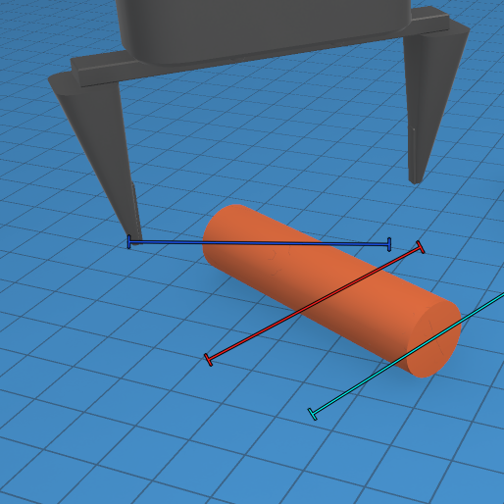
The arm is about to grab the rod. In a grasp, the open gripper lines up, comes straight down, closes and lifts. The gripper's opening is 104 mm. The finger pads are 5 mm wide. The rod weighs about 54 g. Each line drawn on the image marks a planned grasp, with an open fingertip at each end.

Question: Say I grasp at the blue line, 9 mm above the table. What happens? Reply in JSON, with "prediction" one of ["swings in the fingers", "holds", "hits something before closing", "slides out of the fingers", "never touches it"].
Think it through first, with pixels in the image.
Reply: Open fingertips: (128, 241) and (389, 244)
Way in: clear.
The fingers overlap it by 17 mm from their tips.
They meet a corner or a slope.
That's too steep for friction to hold.
Answer: {"prediction": "slides out of the fingers"}
